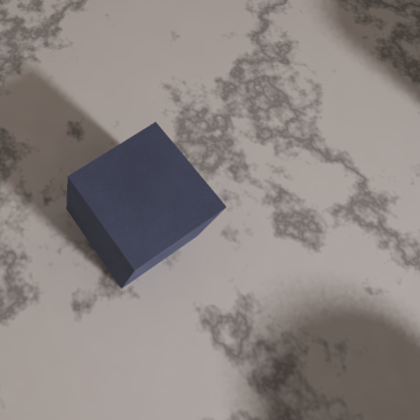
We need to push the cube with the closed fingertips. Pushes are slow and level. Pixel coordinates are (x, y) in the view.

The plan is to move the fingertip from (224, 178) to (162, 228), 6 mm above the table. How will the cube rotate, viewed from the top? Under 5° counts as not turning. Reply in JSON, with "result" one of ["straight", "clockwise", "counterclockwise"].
{"result": "clockwise"}
